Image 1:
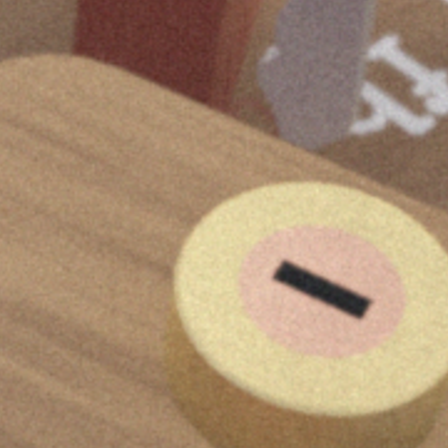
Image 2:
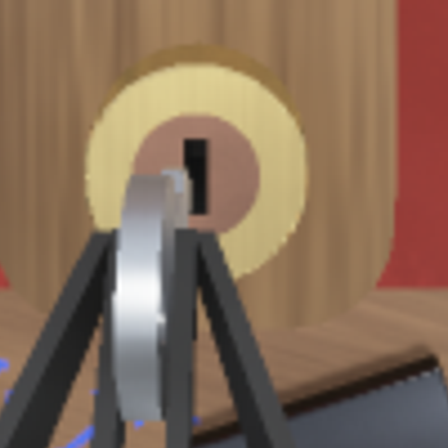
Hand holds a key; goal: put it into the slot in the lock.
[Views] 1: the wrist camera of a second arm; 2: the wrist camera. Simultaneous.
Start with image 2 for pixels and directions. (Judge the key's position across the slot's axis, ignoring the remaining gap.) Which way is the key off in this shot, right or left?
It's off to the left.
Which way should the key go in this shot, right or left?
It should go right.
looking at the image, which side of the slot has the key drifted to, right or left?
left
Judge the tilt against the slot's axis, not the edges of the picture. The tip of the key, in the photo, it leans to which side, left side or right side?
right
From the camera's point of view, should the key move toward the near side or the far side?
Toward the far side.
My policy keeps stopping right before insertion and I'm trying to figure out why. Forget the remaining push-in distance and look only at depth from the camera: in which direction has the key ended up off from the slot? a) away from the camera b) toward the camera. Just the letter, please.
b
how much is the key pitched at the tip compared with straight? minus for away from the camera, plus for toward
-3°
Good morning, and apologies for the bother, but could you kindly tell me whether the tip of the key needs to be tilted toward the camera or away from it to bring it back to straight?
Toward
